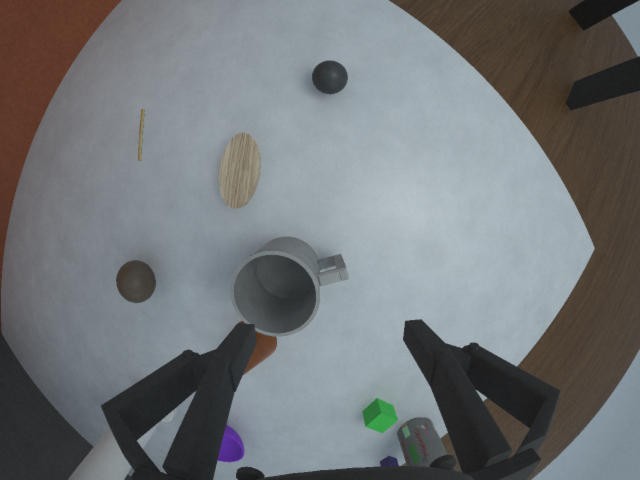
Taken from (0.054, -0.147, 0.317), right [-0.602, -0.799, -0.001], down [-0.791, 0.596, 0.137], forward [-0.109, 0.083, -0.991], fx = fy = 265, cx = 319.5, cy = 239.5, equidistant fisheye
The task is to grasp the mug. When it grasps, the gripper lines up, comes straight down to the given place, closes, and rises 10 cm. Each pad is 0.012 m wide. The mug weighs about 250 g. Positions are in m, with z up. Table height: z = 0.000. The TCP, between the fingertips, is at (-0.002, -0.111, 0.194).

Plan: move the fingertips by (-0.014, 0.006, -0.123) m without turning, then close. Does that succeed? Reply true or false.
true

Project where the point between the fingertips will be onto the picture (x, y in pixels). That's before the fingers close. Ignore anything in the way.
(329, 288)
